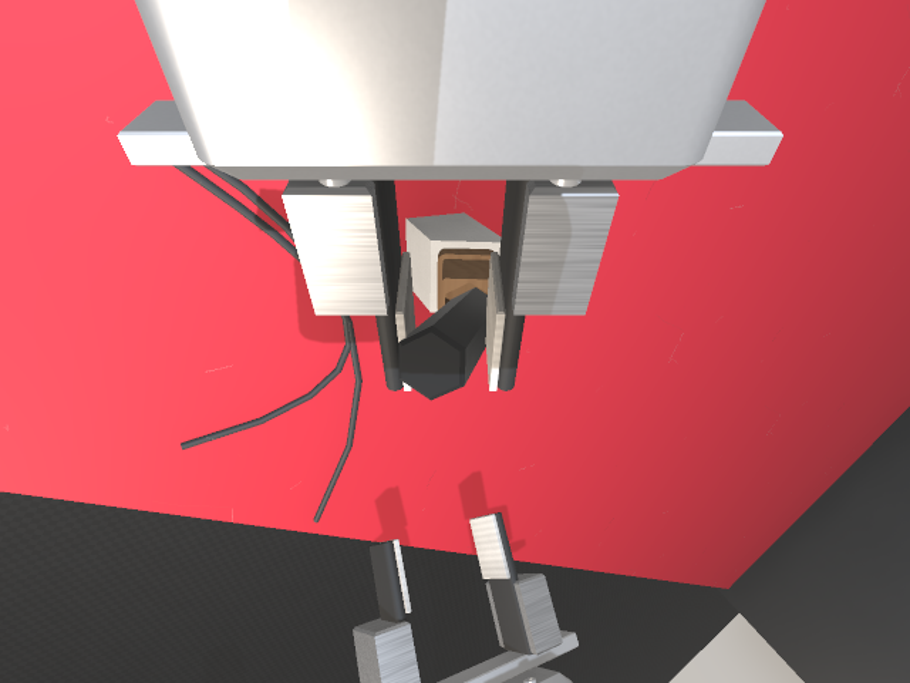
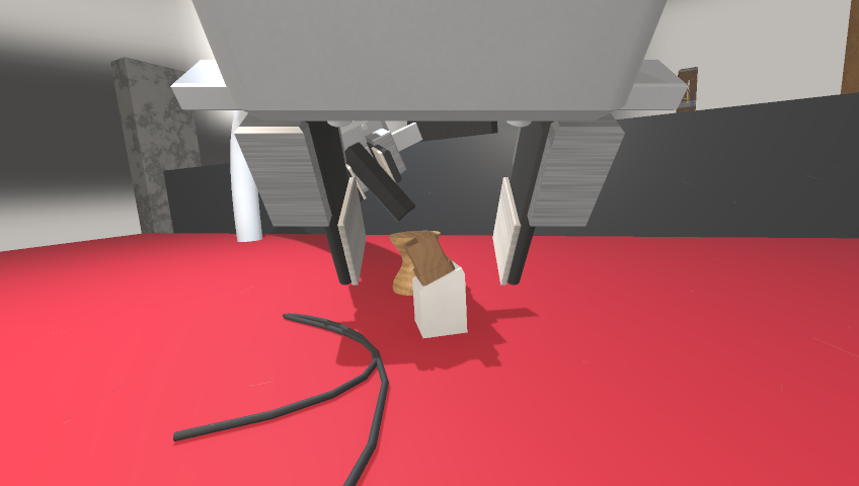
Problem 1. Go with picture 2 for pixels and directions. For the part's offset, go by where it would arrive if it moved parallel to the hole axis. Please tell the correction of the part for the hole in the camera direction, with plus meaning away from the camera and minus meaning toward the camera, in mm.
-6.6 mm

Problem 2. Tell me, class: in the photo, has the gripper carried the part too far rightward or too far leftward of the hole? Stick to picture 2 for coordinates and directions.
It has carried it too far rightward.

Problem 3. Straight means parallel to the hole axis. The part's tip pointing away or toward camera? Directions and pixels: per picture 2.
toward

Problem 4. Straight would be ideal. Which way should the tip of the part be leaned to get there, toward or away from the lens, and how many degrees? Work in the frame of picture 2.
Away from the lens, 14°

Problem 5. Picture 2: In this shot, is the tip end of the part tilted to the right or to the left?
It's tilted to the right.
